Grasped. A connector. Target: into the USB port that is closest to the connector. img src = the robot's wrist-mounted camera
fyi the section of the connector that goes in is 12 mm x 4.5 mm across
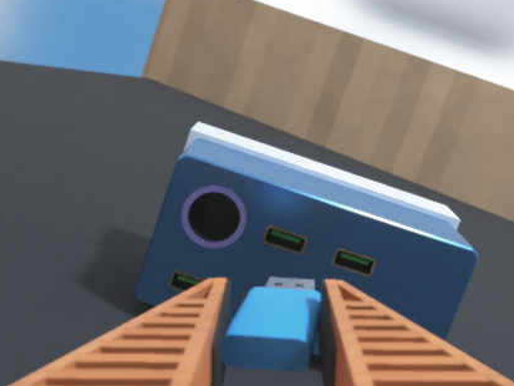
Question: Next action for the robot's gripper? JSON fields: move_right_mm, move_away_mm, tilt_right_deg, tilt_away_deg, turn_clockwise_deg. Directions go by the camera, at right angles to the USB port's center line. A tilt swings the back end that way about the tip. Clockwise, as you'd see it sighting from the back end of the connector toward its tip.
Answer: {"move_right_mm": -1.6, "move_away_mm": -0.1, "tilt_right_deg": 8, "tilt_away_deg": 3, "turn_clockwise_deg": 17}
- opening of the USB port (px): (284, 240)
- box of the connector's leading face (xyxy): [268, 276, 315, 296]
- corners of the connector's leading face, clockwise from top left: (269, 276), (315, 279), (314, 296), (268, 293)
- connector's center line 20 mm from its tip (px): (280, 313)
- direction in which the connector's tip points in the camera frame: [0.08, -0.11, 0.99]
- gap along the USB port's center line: 40.5 mm
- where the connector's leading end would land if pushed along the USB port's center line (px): (290, 240)
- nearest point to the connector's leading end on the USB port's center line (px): (285, 286)
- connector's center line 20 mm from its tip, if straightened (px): (293, 318)
